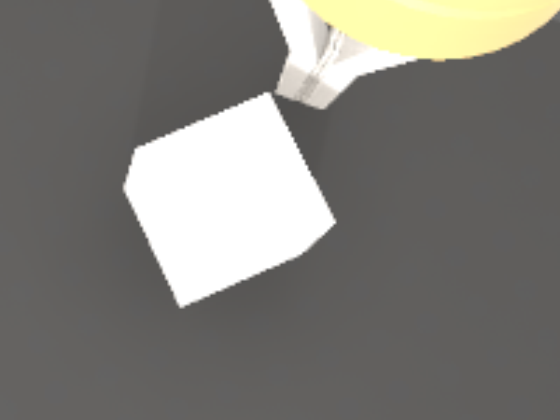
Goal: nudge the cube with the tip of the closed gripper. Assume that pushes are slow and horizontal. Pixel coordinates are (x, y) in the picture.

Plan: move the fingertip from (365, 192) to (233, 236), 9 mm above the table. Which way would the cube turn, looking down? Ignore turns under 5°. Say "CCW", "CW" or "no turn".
CW

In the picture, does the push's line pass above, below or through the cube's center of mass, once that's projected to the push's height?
Below it

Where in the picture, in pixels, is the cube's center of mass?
(222, 204)
